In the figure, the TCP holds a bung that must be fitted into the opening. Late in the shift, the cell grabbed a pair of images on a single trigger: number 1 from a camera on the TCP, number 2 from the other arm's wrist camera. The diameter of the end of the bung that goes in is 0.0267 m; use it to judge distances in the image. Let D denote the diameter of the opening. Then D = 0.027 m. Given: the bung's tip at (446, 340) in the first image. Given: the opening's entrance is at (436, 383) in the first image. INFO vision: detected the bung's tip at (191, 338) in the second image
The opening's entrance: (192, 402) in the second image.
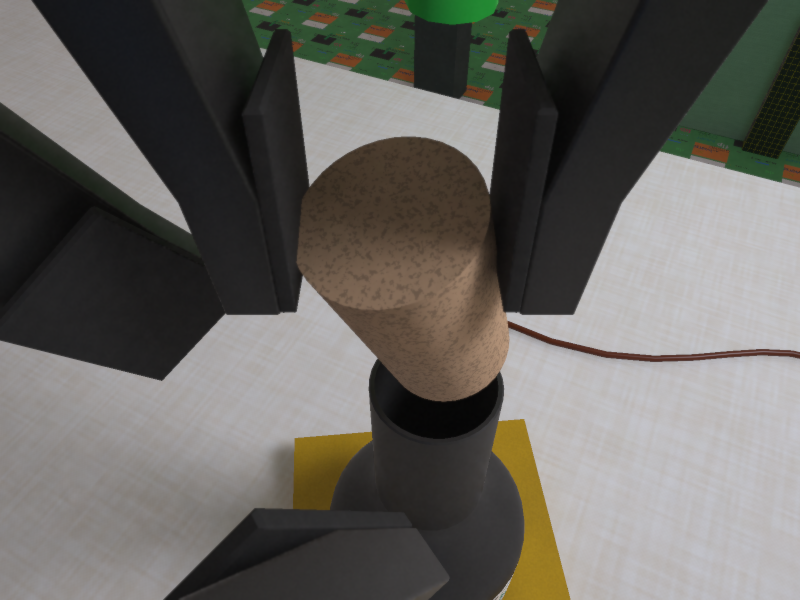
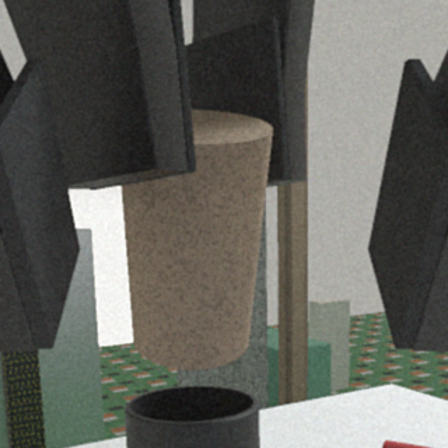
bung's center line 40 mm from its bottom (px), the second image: (194, 152)
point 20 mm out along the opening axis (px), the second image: (189, 312)
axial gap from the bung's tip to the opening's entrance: 14.0 mm
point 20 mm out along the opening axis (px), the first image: (440, 325)
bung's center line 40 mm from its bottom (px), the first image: (396, 236)

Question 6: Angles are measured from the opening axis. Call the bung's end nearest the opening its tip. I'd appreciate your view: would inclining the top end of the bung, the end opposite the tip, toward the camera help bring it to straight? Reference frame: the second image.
No

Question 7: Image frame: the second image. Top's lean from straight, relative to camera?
20° toward the camera.

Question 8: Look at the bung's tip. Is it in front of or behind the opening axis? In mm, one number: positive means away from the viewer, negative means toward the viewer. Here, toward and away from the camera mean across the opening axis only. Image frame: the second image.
1.7

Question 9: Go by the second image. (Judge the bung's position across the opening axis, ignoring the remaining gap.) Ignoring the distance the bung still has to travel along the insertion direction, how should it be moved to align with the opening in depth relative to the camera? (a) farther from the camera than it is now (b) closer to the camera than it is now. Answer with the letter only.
b

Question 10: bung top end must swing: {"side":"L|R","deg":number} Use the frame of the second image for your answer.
{"side":"L","deg":3}
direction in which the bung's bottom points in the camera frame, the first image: [0.25, 0.44, 0.86]
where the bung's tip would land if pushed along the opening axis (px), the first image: (443, 380)
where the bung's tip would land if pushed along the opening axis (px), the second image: (193, 400)
